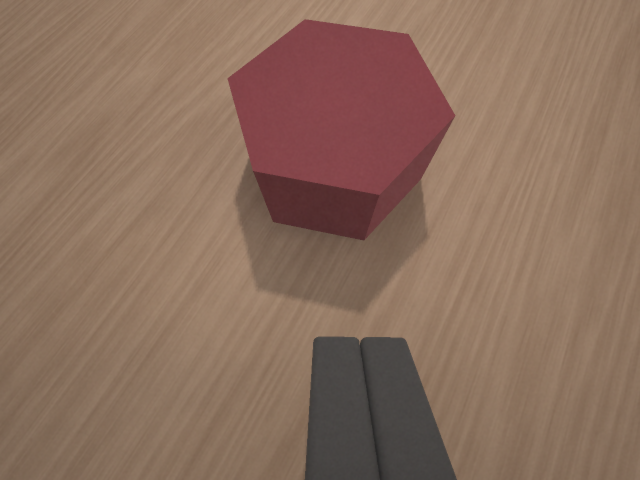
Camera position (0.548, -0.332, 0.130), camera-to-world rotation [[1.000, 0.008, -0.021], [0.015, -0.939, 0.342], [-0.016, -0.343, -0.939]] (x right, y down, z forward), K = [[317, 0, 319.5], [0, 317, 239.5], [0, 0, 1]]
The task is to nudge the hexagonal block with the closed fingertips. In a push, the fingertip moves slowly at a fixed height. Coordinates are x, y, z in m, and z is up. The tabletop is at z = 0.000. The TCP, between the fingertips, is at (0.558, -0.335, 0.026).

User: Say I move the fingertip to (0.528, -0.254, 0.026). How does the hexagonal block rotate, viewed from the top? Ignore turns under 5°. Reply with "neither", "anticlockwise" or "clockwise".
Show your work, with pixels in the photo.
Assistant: The push goes from (358, 368) to (275, 144).
In the photo, it goes mostly up.
The center of mass is at (335, 134). Projected to the push's height, it's at (336, 126).
The push's line passes left of the center of mass.
Pushing up, left of the center of mass, turns it clockwise.
Answer: clockwise
